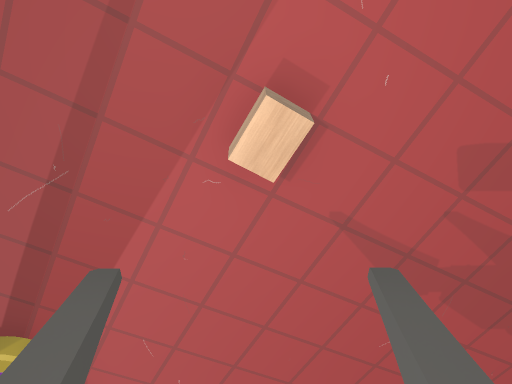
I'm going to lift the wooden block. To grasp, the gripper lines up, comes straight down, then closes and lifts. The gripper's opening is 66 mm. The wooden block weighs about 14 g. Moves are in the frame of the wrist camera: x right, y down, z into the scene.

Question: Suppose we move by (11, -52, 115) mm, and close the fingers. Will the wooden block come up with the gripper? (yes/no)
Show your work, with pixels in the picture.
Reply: Open fingertips: (212, 139) and (326, 140)
Their height above the table: 13 mm
Way in: clear.
The fingers overlap it by 5 mm from their tips.
Width at the pads: 37 mm
Once gripped, the pads press on it about 30° from head-on.
Weight: about 14 g
Center of mass: (269, 135), 1 mm horizontally from the middle of where it's gripped
The pads can hold that.
Answer: yes
